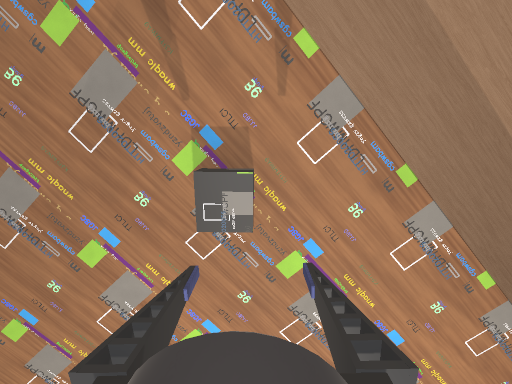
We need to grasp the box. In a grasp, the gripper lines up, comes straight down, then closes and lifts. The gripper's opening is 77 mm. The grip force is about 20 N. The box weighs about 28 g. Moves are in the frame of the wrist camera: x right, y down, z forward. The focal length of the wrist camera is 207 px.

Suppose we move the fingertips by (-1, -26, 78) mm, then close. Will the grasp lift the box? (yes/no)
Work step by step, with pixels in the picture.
Open fingertips: (217, 220) and (286, 218)
Their height above the table: 11 mm
Way in: a finger hits the box at (212, 231).
Answer: no

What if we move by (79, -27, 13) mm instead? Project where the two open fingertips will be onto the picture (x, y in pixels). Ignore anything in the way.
(301, 231) and (397, 228)

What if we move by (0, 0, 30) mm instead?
(208, 257) and (295, 255)

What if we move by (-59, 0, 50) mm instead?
(153, 251) and (231, 249)

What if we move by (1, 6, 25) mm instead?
(207, 266) and (297, 264)

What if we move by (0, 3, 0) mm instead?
(199, 273) and (302, 271)

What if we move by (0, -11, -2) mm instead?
(198, 255) and (303, 252)

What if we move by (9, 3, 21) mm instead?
(217, 265) and (308, 262)

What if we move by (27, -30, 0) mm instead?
(235, 230) and (339, 227)
